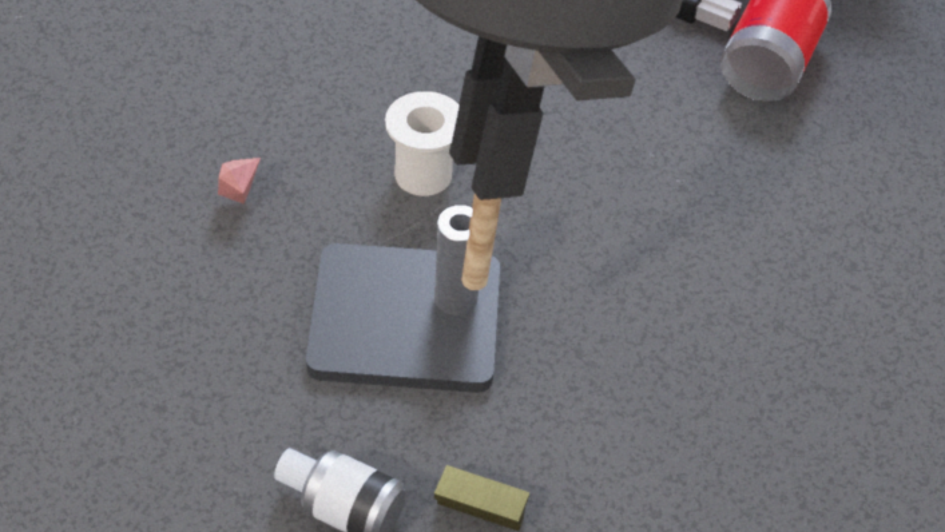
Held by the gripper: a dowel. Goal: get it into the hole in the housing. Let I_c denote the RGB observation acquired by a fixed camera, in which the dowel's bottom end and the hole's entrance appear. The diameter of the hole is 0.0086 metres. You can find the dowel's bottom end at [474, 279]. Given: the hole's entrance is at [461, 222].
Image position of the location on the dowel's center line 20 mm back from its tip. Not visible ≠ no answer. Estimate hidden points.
[480, 242]
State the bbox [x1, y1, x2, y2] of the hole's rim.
[448, 213, 473, 232]
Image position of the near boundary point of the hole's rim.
[460, 232]
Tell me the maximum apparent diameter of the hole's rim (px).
25
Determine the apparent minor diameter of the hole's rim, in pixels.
19
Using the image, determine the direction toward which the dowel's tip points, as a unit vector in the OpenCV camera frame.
[-0.04, 0.54, 0.84]
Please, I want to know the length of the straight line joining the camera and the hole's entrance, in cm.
56.5 cm
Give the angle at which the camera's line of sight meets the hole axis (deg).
42
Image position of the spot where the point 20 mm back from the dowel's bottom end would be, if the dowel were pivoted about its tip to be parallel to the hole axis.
[478, 237]
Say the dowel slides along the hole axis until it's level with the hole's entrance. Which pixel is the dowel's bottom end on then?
[471, 315]
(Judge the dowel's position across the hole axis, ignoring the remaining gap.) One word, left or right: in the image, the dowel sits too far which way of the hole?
right
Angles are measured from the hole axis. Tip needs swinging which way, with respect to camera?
Toward the camera.
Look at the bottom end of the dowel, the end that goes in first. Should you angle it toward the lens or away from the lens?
toward
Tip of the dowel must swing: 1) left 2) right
2
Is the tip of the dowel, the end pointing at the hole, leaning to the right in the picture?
No
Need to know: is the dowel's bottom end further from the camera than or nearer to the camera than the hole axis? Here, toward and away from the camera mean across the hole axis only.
Nearer
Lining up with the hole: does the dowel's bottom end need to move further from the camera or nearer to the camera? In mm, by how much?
39.6 mm further
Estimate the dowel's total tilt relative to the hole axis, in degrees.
6
